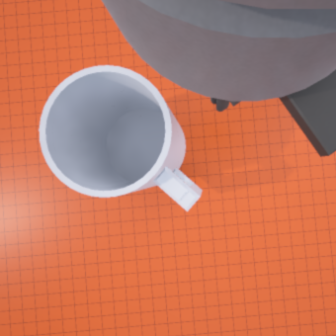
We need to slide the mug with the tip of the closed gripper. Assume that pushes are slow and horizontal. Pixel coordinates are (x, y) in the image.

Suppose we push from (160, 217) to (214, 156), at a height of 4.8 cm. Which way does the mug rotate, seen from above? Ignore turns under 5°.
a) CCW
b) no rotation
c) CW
a
